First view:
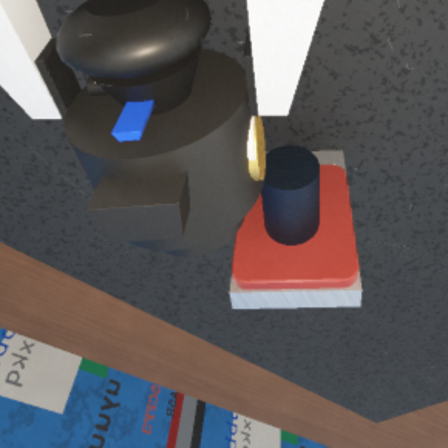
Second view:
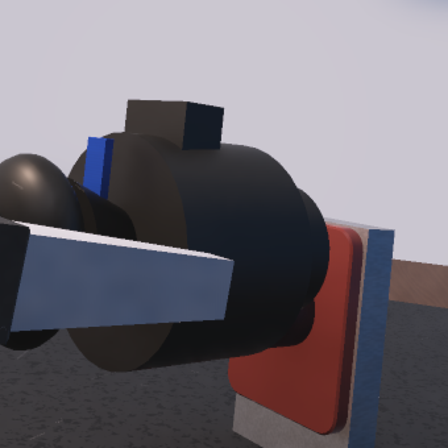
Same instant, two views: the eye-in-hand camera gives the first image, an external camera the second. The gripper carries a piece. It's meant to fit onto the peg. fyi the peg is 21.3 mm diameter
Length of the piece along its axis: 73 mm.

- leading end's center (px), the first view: x=199, y=215

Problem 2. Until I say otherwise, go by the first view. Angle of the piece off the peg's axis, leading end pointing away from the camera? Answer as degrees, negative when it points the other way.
-1
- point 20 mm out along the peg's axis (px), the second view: x=138, y=314

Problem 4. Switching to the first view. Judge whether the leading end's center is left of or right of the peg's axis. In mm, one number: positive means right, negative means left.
-31
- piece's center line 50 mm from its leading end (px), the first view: x=155, y=83

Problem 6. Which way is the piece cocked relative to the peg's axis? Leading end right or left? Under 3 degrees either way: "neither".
right

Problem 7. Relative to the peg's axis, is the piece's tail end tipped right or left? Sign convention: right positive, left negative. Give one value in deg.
-4
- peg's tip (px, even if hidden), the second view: x=203, y=311
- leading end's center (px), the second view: x=280, y=247

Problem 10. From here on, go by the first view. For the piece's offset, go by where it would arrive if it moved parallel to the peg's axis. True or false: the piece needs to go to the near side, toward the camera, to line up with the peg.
False

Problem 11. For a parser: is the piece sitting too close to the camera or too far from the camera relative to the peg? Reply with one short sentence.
It is too close to the camera.
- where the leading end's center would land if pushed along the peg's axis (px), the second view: x=285, y=247
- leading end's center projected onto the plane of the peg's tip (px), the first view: x=199, y=218
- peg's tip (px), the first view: x=289, y=166
